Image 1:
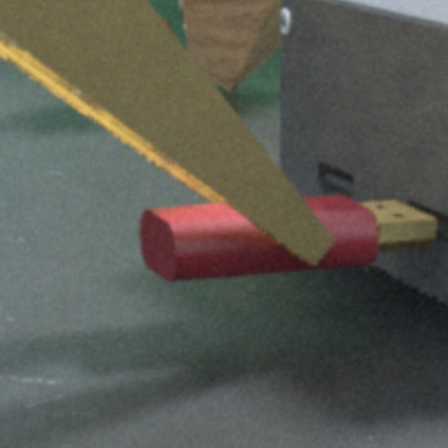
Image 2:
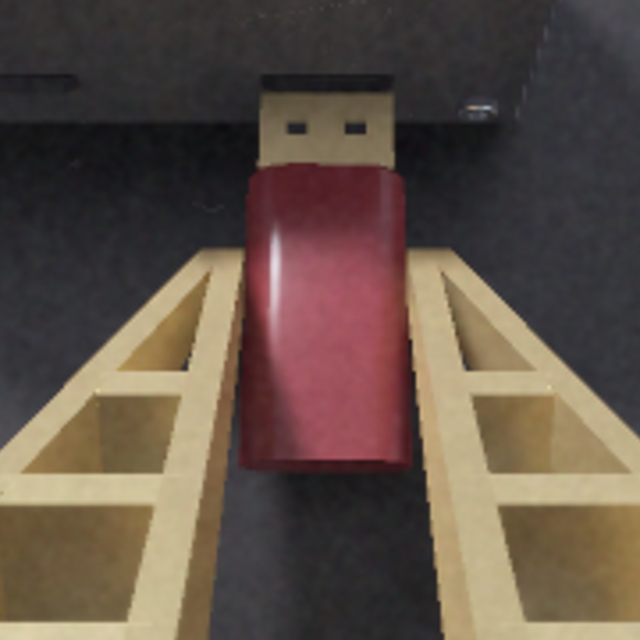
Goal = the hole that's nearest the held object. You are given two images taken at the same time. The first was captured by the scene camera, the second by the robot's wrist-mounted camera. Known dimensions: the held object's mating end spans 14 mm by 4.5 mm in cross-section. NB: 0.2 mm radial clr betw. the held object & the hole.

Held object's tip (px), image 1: (416, 224)
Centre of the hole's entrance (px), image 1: (429, 224)
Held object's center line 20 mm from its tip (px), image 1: (282, 235)
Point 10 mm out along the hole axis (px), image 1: (363, 229)
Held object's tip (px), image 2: (326, 100)
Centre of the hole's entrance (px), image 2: (327, 85)
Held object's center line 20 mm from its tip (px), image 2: (325, 279)
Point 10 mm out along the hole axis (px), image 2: (327, 169)
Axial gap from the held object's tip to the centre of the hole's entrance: 1.9 mm
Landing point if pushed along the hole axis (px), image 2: (326, 84)
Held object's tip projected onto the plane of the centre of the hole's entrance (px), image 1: (428, 223)
